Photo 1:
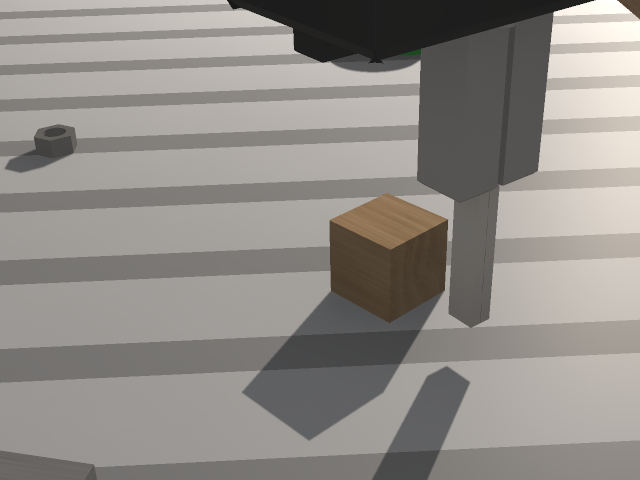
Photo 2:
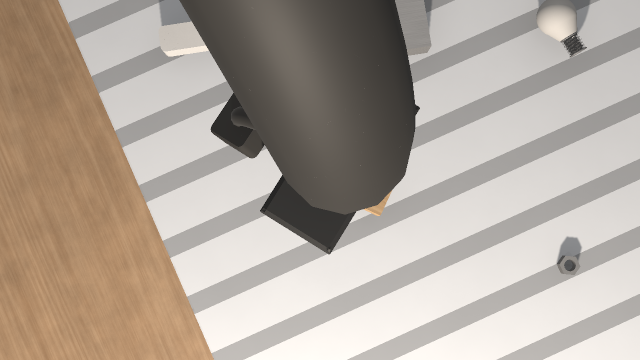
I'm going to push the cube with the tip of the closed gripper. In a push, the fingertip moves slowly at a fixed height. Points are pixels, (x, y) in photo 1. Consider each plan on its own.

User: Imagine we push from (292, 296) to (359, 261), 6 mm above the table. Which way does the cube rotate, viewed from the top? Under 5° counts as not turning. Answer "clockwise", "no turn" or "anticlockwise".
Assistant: clockwise

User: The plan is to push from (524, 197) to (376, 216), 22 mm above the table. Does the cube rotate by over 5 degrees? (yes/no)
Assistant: yes

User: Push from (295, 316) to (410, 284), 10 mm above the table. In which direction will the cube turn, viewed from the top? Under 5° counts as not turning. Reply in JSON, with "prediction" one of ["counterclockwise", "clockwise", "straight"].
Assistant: {"prediction": "counterclockwise"}

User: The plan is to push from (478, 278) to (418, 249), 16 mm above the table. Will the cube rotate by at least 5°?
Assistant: Yes.

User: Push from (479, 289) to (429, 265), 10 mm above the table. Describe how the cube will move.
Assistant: It slides, and turns counterclockwise by about 10° (seen from above).

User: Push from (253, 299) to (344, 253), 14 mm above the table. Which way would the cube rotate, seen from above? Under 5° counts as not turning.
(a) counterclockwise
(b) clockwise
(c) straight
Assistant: b

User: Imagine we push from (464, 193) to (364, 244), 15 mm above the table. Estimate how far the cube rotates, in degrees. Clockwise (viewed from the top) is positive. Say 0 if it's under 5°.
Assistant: -31

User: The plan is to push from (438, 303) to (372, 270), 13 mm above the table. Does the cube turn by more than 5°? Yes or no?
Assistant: Yes

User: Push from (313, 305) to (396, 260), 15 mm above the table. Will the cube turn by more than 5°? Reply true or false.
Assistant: true
